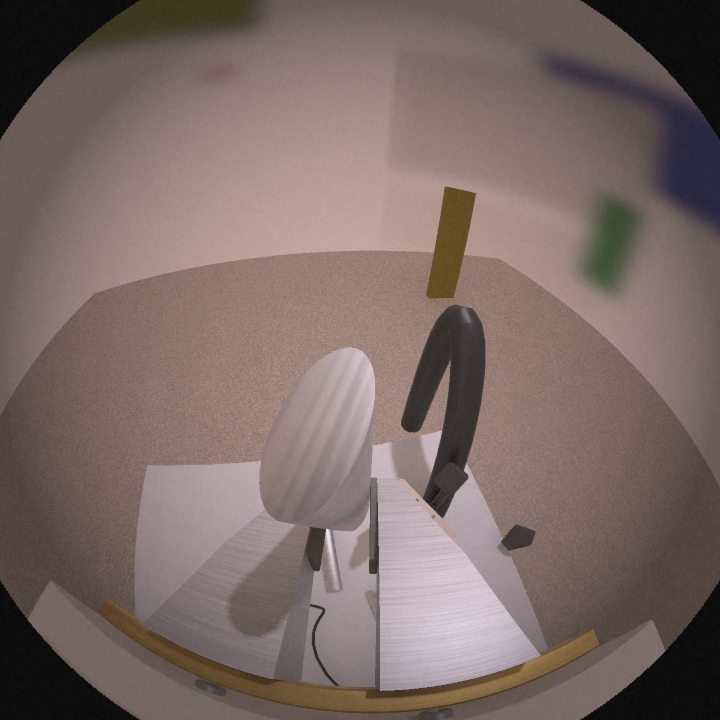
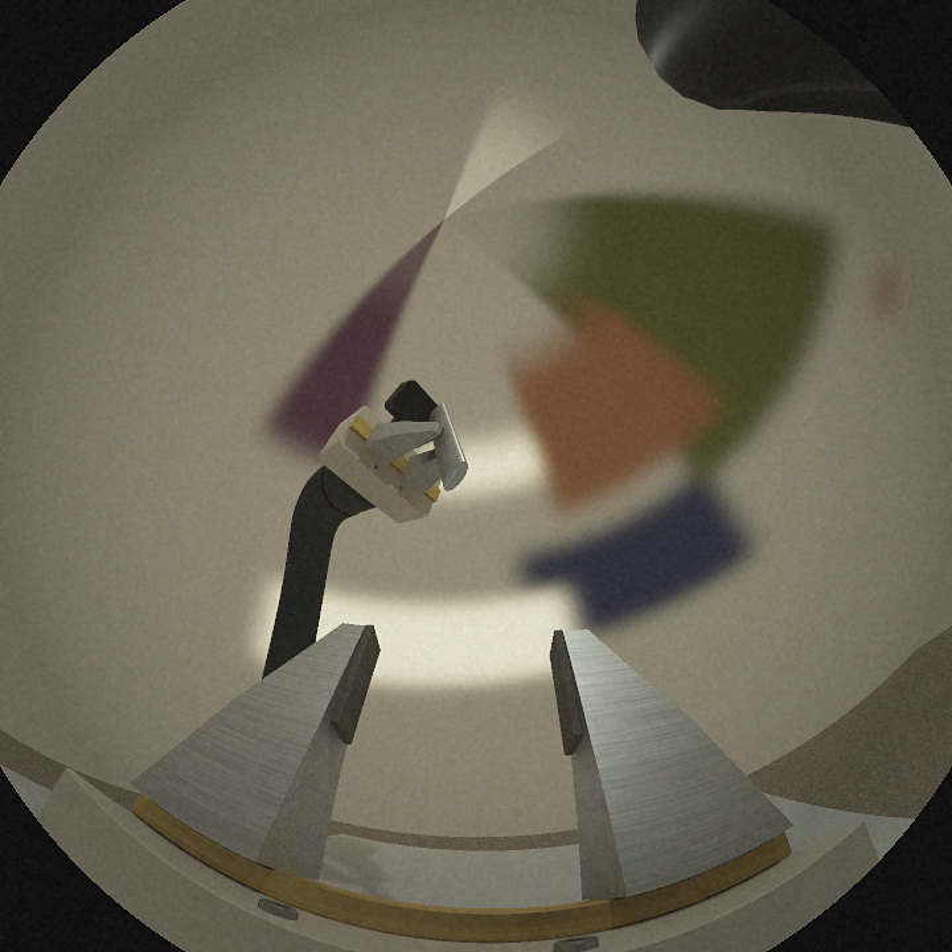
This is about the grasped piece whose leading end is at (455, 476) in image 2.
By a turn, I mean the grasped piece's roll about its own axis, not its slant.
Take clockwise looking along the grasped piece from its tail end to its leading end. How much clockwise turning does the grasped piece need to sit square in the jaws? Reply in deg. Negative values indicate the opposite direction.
-18

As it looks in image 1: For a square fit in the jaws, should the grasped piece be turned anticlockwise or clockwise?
Anticlockwise

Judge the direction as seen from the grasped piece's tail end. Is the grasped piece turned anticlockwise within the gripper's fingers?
No
